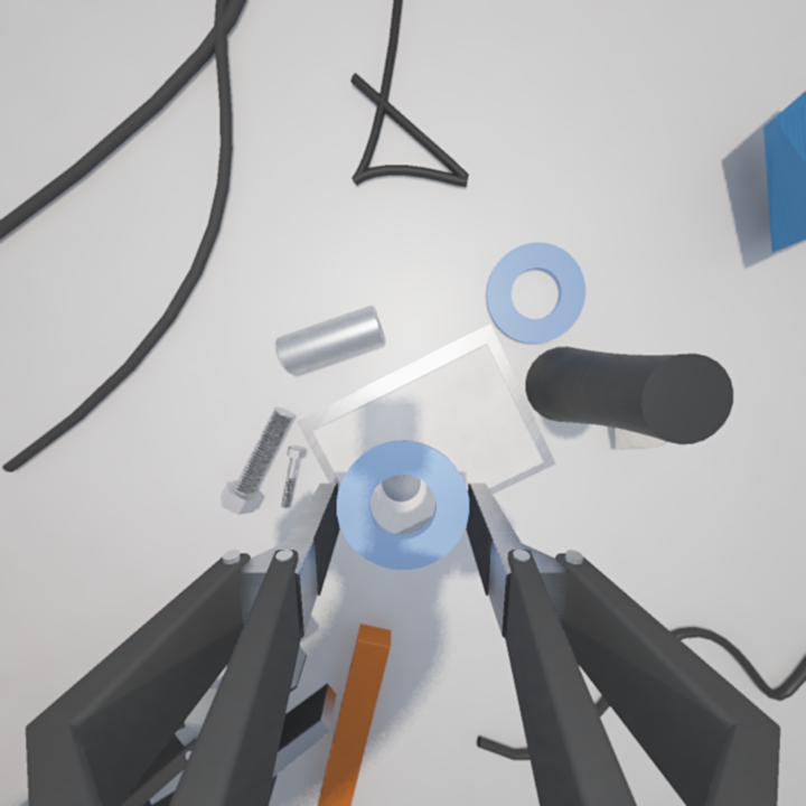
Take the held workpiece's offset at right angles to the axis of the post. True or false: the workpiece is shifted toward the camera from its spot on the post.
False
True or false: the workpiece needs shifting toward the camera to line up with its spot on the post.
True
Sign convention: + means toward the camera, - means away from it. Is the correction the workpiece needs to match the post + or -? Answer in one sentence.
The correction is +.
